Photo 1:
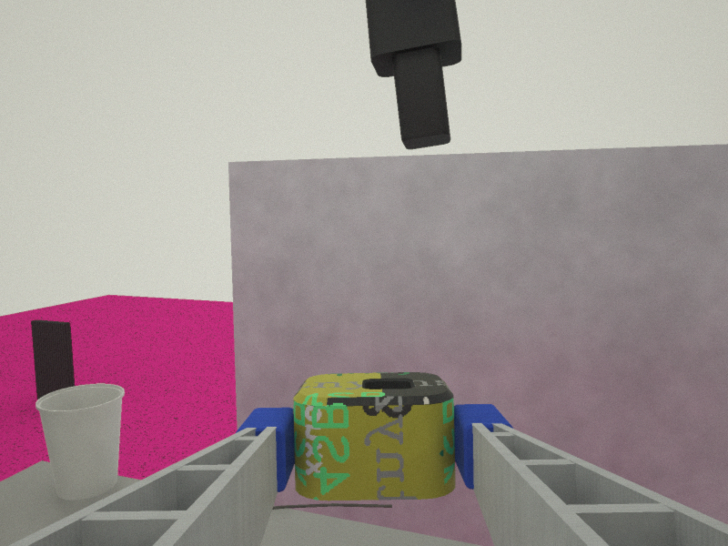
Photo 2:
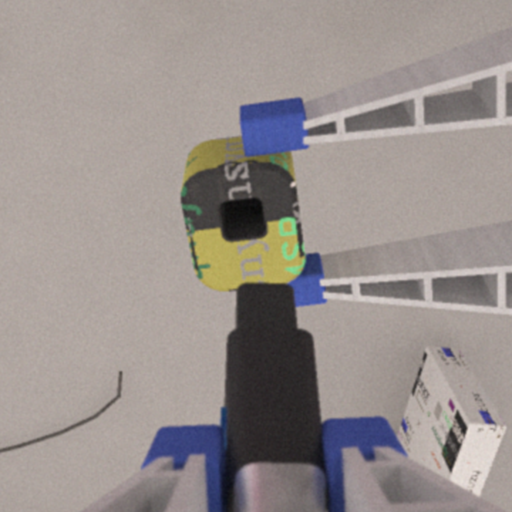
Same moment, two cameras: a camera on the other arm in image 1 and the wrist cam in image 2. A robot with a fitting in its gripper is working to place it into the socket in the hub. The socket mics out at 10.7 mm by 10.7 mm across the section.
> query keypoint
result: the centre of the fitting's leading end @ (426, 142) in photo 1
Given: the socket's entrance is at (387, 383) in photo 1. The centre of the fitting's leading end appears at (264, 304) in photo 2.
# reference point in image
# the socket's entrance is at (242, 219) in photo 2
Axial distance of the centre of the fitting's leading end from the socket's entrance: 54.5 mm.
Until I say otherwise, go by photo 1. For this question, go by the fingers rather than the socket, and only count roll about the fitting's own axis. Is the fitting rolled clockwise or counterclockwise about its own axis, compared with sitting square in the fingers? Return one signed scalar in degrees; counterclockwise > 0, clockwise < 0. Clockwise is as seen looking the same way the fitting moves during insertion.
-5.6
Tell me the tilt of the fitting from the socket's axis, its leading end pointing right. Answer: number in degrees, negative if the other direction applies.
5.4
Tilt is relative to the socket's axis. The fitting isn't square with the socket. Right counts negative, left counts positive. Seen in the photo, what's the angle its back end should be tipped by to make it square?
-5.4°
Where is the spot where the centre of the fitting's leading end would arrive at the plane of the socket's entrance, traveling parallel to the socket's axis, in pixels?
(431, 387)
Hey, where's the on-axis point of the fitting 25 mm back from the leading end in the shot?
(413, 30)
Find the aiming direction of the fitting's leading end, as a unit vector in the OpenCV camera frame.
[0.12, 0.99, 0.00]
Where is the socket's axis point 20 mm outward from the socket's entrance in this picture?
(386, 297)
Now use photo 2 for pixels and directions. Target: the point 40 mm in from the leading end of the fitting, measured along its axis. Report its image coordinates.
(273, 478)
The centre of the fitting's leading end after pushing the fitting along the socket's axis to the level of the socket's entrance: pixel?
(259, 182)
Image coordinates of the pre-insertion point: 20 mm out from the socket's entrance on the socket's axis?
(242, 259)
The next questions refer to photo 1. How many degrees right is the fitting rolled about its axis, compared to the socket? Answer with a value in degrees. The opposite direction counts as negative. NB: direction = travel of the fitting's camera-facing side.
-10.4
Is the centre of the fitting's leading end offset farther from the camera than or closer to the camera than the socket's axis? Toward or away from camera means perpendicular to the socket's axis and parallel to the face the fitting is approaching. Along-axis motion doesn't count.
closer
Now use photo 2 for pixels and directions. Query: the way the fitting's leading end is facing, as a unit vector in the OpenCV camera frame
[-0.01, -0.53, 0.85]
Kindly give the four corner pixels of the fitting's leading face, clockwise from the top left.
(238, 281), (293, 283), (289, 326), (236, 324)
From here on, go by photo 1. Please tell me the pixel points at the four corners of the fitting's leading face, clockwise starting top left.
(401, 140), (448, 133), (450, 143), (407, 150)
